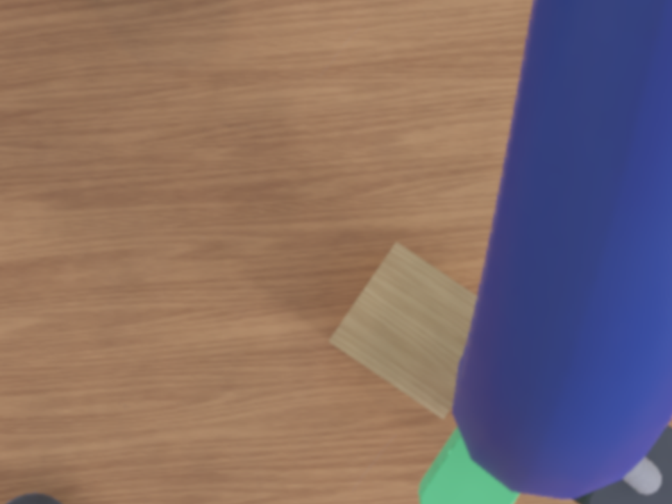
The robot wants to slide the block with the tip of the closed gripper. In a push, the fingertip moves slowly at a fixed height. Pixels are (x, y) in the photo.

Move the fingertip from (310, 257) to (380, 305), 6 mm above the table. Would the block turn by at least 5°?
No.

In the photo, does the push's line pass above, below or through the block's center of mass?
Through it

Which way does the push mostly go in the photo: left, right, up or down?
right
